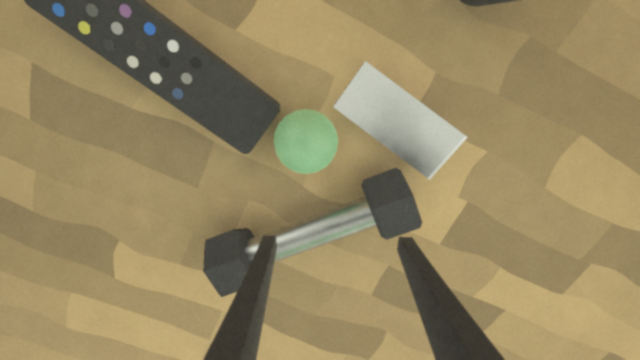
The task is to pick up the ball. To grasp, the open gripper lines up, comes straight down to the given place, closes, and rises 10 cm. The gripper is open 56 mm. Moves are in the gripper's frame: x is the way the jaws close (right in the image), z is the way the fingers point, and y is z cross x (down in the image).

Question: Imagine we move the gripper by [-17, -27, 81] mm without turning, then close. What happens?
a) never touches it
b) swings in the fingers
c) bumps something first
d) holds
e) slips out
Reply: d
